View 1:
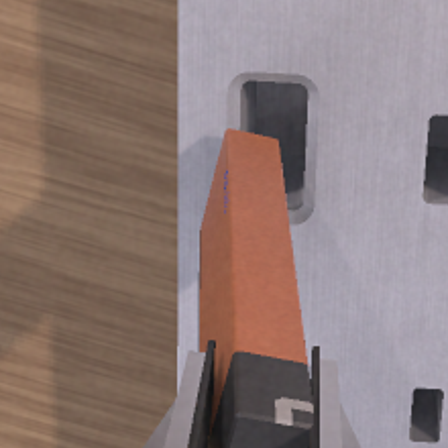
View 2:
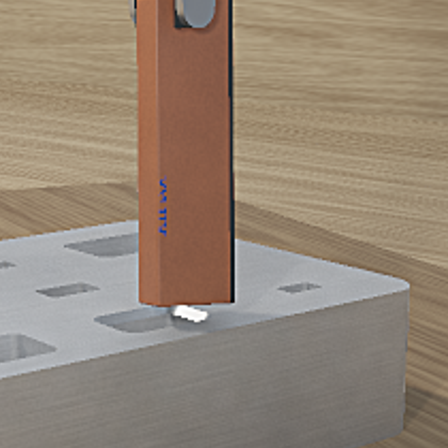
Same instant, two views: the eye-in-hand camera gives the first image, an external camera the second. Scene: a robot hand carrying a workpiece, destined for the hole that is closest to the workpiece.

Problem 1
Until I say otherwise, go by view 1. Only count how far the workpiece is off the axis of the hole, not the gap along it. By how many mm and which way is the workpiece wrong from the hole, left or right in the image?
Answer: 3.6 mm left
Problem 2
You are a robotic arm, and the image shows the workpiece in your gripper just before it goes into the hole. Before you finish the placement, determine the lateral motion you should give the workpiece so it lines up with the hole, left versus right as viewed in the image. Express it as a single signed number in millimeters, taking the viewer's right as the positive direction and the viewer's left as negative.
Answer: +3.6 mm
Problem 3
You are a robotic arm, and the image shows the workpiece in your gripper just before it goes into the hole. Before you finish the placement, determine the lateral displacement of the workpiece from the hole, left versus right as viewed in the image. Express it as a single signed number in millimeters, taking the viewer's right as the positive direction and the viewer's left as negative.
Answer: -3.6 mm
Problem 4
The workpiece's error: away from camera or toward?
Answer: Away from the camera.
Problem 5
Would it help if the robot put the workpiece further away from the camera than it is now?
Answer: No
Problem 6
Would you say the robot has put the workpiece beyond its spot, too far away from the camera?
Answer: Yes
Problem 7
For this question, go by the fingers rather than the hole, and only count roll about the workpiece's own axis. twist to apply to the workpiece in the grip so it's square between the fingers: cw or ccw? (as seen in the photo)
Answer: ccw
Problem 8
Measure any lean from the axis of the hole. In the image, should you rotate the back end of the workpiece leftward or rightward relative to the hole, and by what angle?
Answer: Leftward, 8°
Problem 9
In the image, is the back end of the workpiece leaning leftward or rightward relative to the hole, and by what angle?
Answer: Rightward, 8°
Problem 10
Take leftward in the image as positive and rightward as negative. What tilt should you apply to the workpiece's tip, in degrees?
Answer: -8°
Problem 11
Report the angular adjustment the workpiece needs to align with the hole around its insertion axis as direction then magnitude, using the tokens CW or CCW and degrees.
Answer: CCW 12
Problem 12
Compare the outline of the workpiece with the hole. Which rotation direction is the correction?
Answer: Counterclockwise
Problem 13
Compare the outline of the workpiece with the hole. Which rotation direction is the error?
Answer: Clockwise
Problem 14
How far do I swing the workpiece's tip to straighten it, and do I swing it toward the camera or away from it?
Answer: 3°, away from the camera
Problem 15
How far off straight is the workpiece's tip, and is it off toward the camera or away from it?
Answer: 3°, toward the camera
